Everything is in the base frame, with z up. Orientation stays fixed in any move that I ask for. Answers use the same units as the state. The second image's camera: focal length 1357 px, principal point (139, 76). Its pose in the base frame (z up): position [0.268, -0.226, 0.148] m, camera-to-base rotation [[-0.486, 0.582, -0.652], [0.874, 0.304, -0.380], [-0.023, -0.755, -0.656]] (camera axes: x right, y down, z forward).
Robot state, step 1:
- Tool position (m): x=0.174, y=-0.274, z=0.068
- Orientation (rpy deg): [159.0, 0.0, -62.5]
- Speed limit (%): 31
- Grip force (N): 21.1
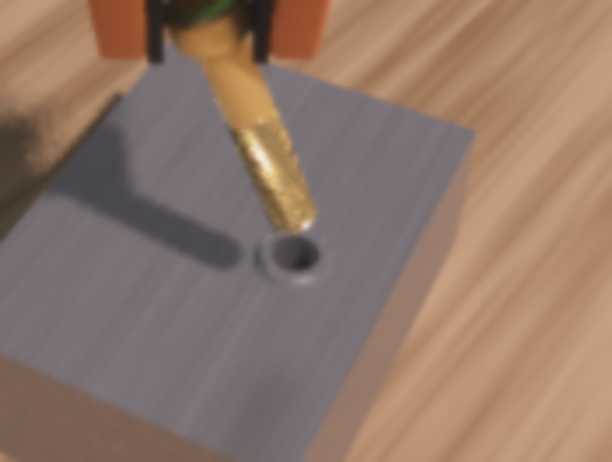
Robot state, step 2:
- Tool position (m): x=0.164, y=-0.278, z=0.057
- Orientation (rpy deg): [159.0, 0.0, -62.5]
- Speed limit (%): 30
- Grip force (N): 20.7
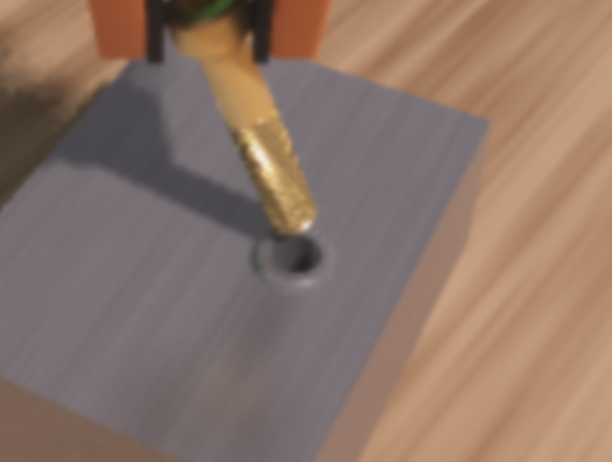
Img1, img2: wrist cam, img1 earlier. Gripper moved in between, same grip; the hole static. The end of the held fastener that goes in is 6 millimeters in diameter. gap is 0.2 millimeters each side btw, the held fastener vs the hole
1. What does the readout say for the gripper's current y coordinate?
-0.278
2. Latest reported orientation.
[159.0, 0.0, -62.5]
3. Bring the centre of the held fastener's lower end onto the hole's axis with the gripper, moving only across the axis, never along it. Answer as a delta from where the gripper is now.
x=0.003, y=0.002, z=0.000
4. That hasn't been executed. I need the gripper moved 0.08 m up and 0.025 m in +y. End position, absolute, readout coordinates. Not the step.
x=0.164, y=-0.253, z=0.137
